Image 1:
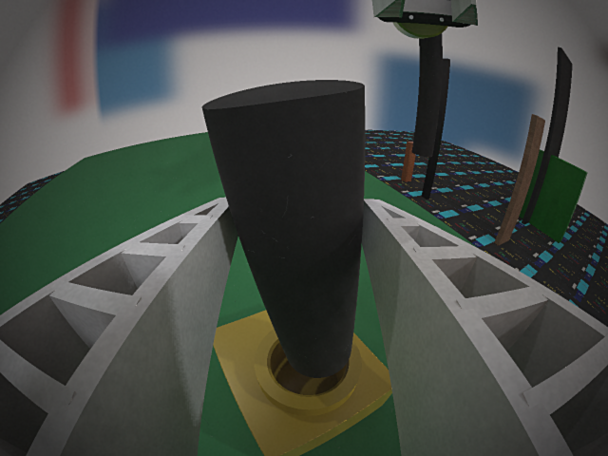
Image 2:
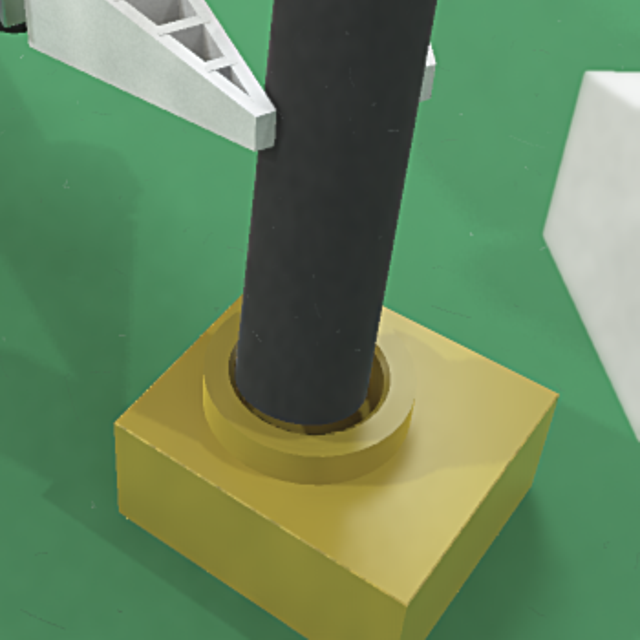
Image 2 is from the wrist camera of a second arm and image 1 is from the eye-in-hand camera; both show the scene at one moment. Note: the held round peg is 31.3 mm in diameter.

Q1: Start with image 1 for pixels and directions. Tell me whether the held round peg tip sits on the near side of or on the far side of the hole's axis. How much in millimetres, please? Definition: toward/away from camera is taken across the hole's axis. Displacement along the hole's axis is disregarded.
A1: 5 mm to the far side
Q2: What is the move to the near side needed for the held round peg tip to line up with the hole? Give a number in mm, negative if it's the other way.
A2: 5
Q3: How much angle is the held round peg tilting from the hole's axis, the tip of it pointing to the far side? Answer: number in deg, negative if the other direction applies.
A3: 8
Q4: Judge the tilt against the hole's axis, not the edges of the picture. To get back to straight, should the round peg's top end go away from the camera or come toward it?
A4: Away
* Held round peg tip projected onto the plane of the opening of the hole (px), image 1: [318, 351]
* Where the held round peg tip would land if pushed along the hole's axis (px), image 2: [299, 390]
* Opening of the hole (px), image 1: [308, 360]
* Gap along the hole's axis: 4 mm
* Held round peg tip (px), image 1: [318, 347]
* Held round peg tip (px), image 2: [300, 379]
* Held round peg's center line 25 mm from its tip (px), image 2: [312, 296]
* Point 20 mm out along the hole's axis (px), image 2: [314, 315]
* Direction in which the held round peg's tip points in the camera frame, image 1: [0.09, 0.79, 0.61]
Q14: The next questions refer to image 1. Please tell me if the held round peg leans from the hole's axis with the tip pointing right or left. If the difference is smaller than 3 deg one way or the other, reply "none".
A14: Right
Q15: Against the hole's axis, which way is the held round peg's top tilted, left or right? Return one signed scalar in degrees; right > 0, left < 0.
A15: -6
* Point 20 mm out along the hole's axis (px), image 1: [308, 337]
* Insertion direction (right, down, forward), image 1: [-0.02, 0.86, 0.51]
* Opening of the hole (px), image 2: [308, 370]
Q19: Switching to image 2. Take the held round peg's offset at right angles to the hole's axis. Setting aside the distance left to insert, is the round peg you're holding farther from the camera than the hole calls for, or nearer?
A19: Nearer
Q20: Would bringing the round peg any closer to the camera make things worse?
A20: Yes
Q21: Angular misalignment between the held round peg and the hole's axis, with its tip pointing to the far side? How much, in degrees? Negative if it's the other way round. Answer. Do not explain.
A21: -9
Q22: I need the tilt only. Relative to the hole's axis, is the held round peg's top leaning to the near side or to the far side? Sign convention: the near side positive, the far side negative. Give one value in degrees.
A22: -9
